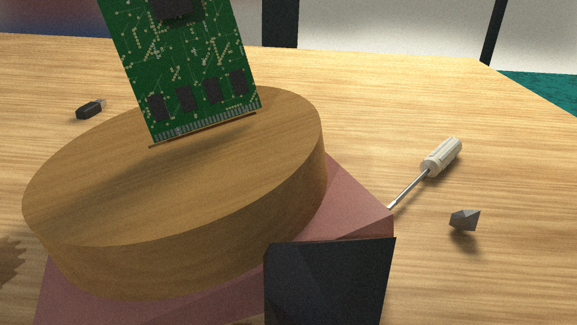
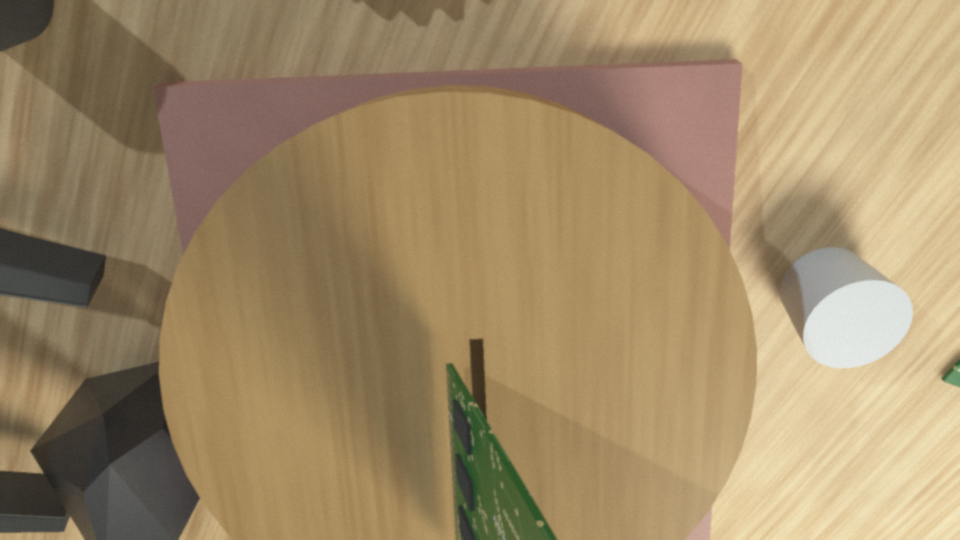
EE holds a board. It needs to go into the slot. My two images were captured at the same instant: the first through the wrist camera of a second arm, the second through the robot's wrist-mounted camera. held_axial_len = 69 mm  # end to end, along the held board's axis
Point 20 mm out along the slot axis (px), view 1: (192, 94)
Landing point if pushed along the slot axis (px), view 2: (455, 458)
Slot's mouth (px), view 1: (204, 129)
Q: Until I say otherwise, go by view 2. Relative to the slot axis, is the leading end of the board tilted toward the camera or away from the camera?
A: Away
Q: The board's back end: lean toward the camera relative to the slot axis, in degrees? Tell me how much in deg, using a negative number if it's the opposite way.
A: 2
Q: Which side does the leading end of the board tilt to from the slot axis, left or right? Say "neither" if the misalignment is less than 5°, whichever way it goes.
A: Left
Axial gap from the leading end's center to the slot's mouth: 4.6 mm
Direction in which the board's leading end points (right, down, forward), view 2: [-0.29, -0.26, 0.92]
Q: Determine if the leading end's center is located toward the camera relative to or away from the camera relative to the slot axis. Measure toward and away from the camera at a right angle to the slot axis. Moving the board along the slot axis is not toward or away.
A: Away
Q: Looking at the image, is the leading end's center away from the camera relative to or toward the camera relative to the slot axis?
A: Away
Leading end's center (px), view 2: (454, 468)
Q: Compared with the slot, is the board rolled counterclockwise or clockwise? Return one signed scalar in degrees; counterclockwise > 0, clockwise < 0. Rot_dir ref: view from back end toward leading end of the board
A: 0
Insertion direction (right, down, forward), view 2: [-0.02, -0.30, 0.96]
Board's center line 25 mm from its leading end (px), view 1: (193, 77)
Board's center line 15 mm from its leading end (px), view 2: (470, 504)
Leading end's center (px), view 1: (210, 124)
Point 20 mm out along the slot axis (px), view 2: (481, 495)
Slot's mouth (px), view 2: (481, 446)
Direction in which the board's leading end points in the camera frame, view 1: [0.27, 0.92, 0.29]
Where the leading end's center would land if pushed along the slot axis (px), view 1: (212, 132)
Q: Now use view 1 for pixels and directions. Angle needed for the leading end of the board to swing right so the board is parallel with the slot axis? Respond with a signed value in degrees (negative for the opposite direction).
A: -2
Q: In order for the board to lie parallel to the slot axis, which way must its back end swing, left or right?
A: Right
